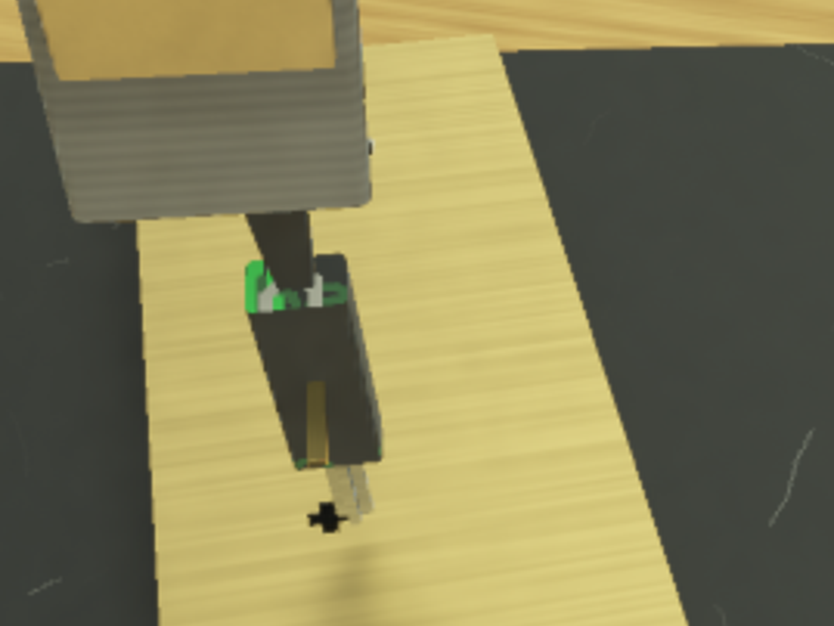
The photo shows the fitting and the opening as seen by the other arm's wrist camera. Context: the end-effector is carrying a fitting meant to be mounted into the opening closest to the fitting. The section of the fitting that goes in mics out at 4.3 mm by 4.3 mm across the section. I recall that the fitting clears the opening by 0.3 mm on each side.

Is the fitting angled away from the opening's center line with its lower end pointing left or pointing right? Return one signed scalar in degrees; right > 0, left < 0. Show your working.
Lower end at (355, 510)
50 mm back along its center line: (282, 229)
If it were straight, that would be at (315, 174)
The difference has a component of 40.1 px left
At about 10.53 px/mm, that's 40.1 / 10.53 = 3.8 mm
Its back end leans asin(3.8 / 50) = 4° that way, so its lower end points right
Final answer: 4

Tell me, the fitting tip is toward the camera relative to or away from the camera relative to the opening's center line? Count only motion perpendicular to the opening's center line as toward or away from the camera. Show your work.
Lower end at (355, 510), opening at (329, 517)
Gap along the axis ≈ 4.6 mm
Pushed straight in, it lands at (358, 535)
Its miss has a component of 22.1 px toward the camera
Scale that way ≈ 6.15 px/mm
Offset = 22.1 / 6.15 = 3.6 mm
Final answer: toward

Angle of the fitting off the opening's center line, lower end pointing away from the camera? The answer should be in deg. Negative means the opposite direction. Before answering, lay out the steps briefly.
If it were straight, the fitting would be seen about 42° from end-on
It's seen about 34° from end-on
Its back end leans 42 - 34 = 8° toward the camera, so its lower end points away from the camera
Final answer: 8
